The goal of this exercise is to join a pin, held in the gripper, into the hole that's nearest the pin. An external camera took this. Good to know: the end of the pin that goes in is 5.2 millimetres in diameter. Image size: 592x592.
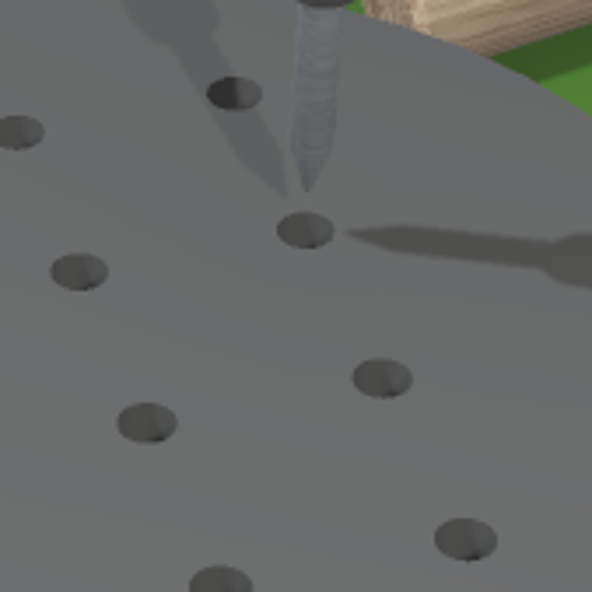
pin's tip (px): [307, 190]
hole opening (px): [305, 230]
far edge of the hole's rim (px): [306, 212]
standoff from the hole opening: 6 mm
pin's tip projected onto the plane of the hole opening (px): [304, 233]
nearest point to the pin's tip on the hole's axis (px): [308, 187]
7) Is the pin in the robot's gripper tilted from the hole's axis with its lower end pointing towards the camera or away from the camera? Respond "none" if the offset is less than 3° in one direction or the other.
away
